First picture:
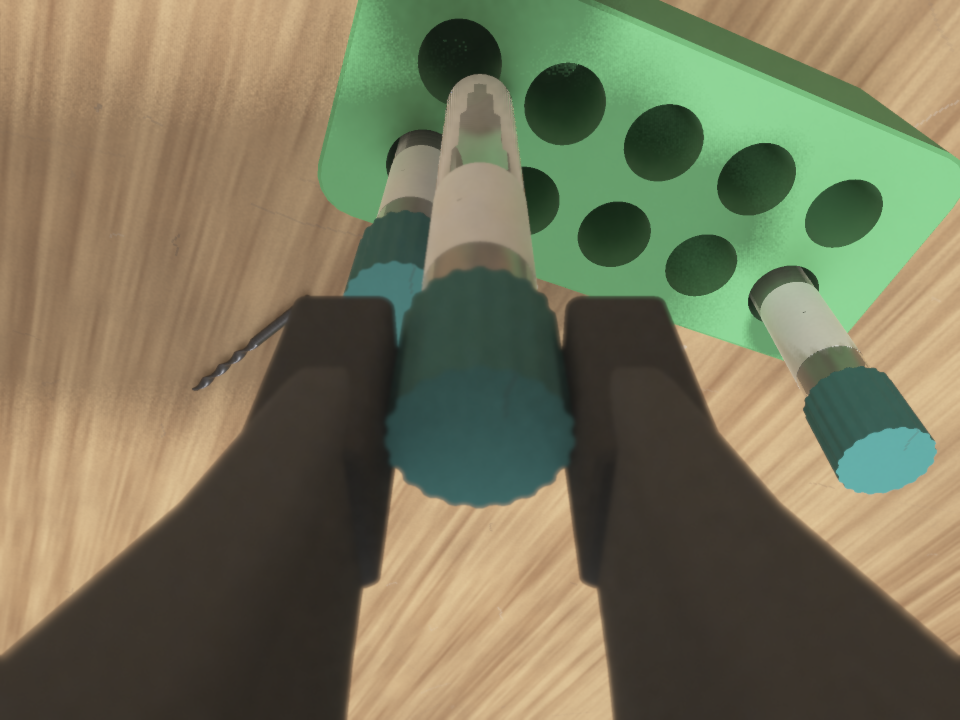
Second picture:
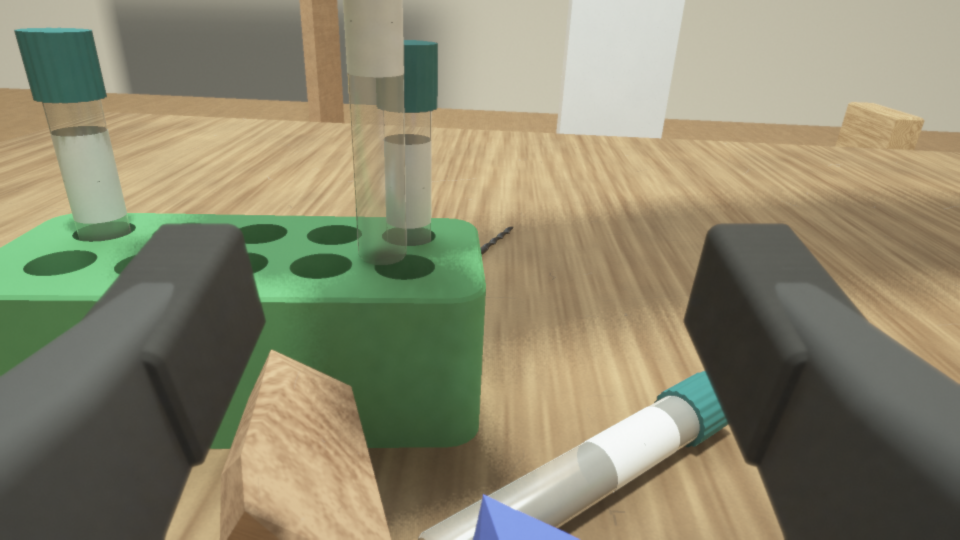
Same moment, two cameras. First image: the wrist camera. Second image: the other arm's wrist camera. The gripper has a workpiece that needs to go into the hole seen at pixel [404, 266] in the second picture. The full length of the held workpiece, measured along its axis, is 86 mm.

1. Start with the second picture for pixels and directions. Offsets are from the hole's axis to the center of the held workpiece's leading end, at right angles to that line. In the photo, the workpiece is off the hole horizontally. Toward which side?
The left side
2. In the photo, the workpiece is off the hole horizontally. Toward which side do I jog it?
The right side
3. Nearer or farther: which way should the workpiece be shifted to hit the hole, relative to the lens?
Nearer
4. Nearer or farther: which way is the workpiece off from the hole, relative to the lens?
Farther
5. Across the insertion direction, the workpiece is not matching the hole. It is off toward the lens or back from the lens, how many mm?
Back from the lens, 6 mm.
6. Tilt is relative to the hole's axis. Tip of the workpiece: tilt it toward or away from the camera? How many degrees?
Toward, 2°
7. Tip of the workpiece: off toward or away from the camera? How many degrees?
Away, 2°
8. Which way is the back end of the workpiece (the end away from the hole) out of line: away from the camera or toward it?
Toward it
